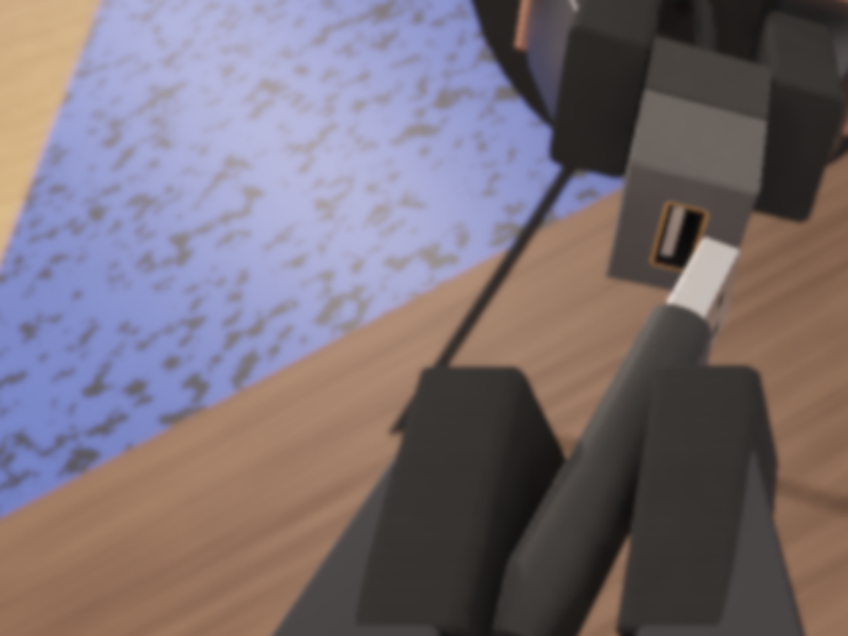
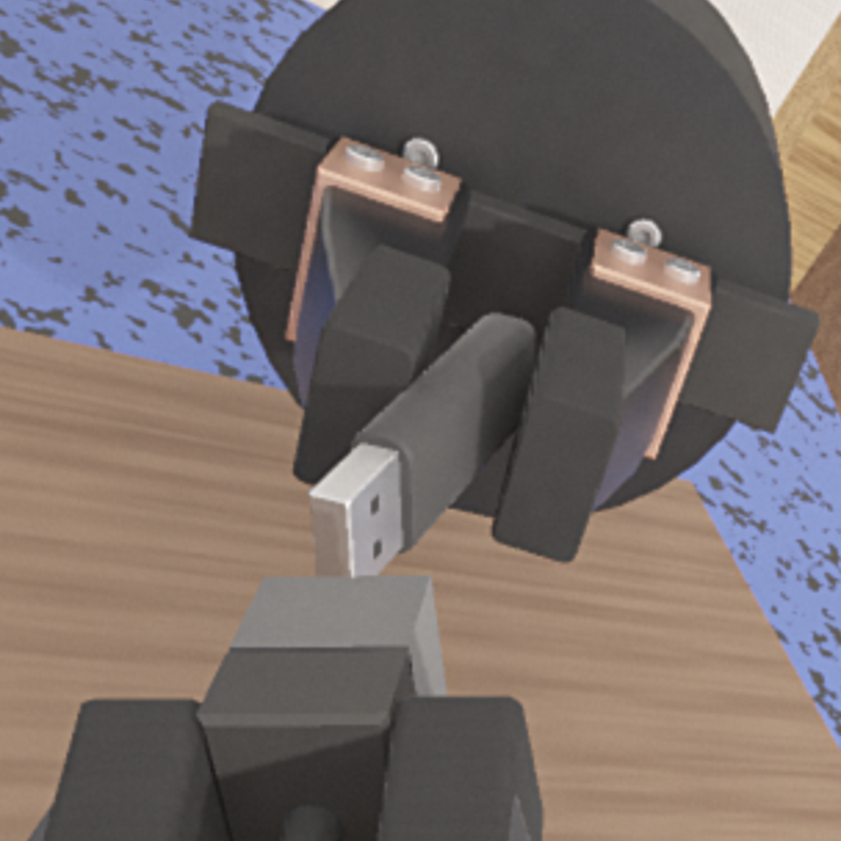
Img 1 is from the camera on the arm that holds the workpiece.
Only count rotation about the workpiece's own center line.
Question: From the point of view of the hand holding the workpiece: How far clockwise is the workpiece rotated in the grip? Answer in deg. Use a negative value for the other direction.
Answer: +15

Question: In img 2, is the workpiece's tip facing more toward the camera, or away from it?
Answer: Toward

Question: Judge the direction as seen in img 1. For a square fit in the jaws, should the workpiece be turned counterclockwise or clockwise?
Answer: Counterclockwise

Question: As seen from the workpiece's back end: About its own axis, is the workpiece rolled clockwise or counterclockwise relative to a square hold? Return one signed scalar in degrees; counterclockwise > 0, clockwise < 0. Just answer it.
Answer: -15
